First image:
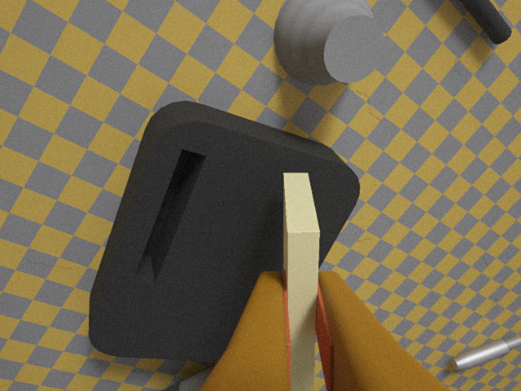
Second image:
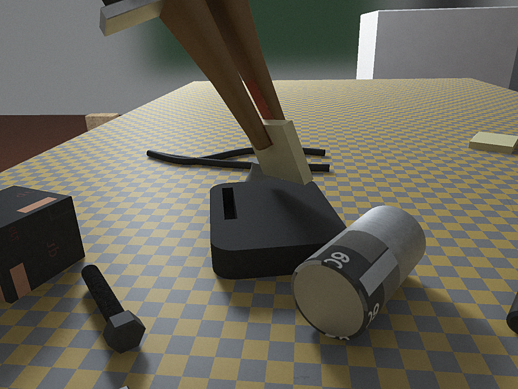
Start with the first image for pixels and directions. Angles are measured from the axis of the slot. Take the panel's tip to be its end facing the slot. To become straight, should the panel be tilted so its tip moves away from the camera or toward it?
It should be tilted so its tip moves toward the camera.
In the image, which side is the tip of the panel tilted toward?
Right
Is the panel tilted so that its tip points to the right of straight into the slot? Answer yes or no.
yes
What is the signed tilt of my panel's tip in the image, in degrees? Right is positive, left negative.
15°
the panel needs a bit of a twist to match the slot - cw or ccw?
cw
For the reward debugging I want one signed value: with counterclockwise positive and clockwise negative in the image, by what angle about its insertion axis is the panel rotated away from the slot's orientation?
24°
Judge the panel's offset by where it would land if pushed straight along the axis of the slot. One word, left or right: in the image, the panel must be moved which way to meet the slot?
left
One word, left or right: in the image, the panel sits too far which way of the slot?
right
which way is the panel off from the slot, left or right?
right
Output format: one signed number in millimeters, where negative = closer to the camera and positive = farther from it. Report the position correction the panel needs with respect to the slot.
-18.0
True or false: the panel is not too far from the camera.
False
